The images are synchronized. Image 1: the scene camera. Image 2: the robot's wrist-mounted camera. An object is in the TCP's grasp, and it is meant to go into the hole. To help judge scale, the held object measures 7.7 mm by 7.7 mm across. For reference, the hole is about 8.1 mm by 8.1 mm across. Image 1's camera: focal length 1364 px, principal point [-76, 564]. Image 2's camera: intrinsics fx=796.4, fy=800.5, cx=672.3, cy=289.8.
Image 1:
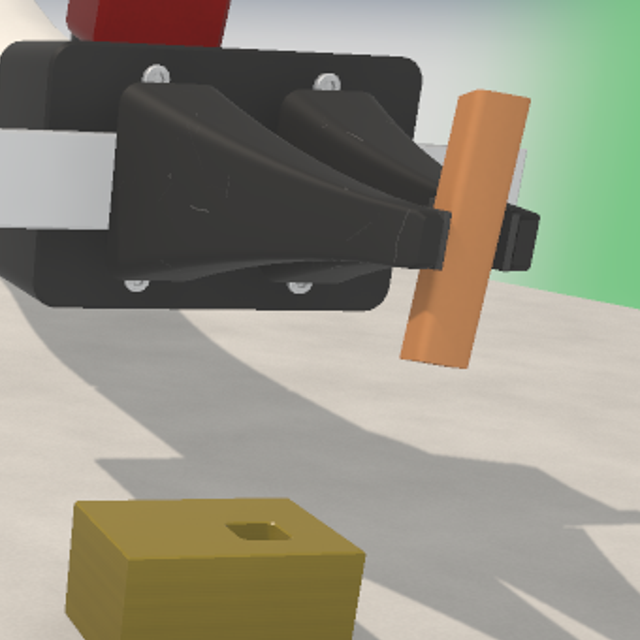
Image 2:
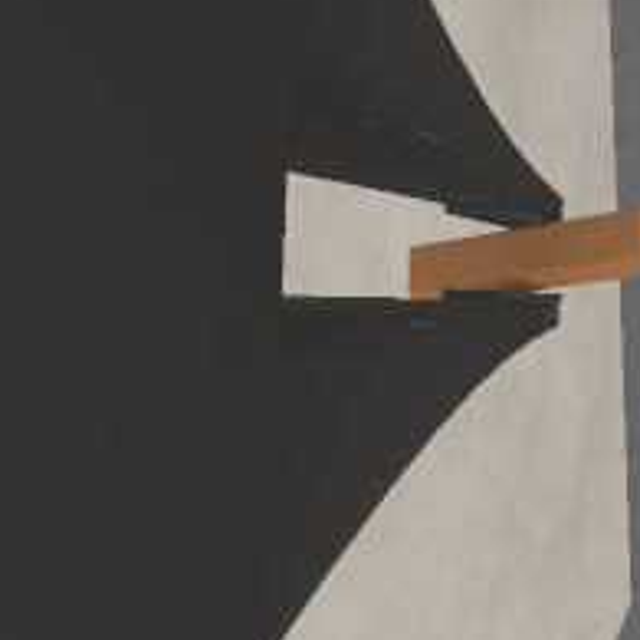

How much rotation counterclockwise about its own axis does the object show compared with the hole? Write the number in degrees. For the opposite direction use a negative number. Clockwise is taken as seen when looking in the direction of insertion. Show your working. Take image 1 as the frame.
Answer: Across its leading end, its midline runs from [406, 359] to [459, 368]
Matched to the hole, that would run from [408, 359] to [456, 368]
So it's rolled about 10° clockwise
=> -10
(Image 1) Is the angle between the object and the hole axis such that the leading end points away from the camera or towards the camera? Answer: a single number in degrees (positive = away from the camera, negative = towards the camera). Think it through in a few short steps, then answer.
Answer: If it were straight, the object would be seen about 80° from end-on
It's seen about 91° from end-on
Its tail end leans 91 - 80 = 11° away from the camera, so its leading end points towards the camera
=> -11
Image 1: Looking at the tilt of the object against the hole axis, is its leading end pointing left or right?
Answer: left
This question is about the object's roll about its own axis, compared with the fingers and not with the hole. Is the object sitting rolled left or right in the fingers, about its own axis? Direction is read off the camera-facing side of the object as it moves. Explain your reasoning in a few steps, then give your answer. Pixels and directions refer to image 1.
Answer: Across its leading end, its midline runs from [406, 359] to [459, 368]
Square in the fingers, that would run from [408, 359] to [457, 368]
So it's rolled about 10° left
=> left
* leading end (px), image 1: [432, 363]
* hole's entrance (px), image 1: [258, 530]
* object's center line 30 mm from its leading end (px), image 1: [484, 143]
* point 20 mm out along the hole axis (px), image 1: [276, 400]
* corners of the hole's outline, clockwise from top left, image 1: [223, 522], [272, 521], [295, 539], [244, 540]
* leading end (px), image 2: [425, 275]
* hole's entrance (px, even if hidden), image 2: [205, 393]
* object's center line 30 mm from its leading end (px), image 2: [610, 247]
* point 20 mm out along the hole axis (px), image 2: [332, 402]
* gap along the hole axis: 27.7 mm
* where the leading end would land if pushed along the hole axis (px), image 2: [261, 270]
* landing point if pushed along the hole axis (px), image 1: [400, 550]
